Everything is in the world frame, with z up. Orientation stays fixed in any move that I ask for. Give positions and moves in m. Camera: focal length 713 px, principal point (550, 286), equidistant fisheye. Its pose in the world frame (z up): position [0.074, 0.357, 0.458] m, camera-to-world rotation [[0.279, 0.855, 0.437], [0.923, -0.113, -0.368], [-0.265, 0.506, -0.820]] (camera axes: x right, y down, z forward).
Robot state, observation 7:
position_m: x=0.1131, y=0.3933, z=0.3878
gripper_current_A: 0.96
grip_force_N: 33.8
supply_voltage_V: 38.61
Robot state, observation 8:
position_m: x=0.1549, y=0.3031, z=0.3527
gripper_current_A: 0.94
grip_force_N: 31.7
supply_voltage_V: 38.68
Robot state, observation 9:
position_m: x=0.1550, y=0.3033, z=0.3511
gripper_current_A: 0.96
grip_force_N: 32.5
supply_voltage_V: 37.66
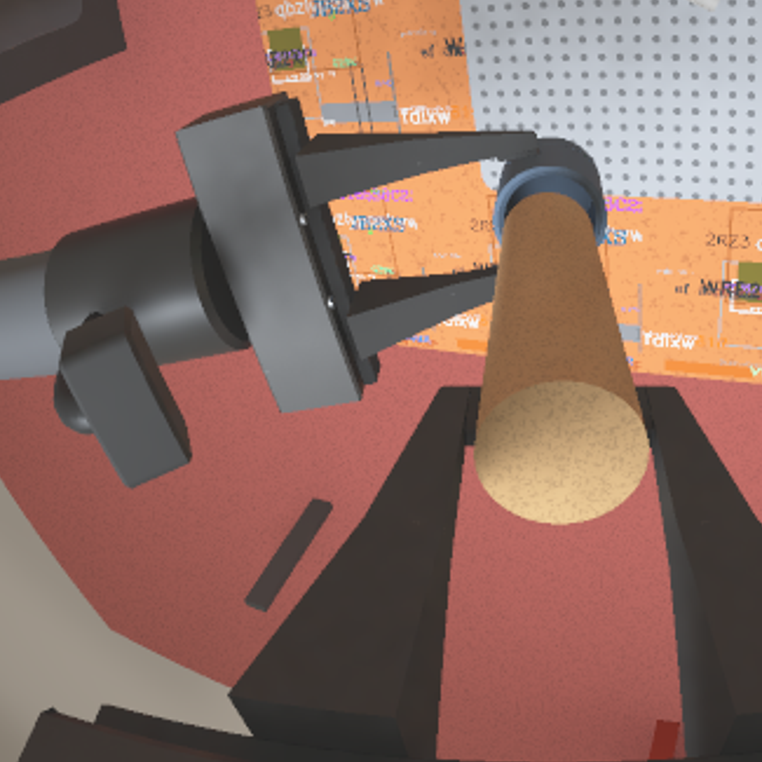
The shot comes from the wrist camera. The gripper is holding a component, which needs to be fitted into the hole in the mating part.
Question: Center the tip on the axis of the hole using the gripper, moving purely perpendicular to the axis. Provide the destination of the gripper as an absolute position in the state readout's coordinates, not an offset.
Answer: x=0.1529, y=0.3047, z=0.3507
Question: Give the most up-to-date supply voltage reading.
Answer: 37.66 V
